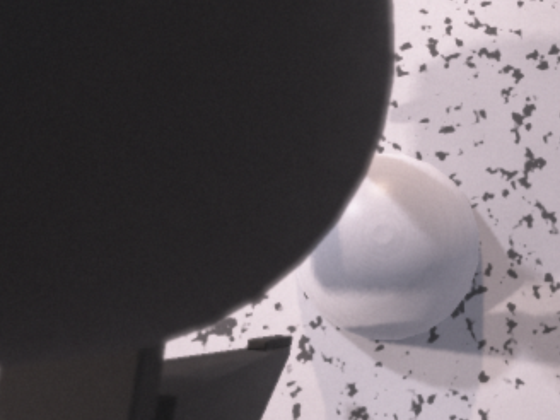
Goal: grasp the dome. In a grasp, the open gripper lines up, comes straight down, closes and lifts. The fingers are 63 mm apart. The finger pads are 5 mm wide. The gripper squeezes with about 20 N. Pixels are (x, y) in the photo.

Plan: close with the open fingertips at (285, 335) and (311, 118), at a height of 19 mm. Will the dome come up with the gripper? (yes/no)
no
